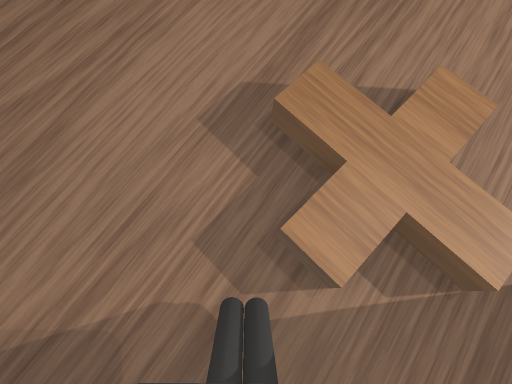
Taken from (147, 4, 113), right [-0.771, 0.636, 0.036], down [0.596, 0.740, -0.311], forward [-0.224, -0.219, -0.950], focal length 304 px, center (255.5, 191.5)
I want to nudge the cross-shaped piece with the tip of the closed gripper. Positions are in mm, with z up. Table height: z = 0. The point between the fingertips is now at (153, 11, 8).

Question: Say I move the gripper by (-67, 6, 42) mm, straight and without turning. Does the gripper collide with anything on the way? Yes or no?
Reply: No

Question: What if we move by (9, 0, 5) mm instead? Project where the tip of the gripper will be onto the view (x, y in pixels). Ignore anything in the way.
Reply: (220, 343)

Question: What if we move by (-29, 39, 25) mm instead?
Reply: (441, 382)

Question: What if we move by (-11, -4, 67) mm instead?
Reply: (291, 286)
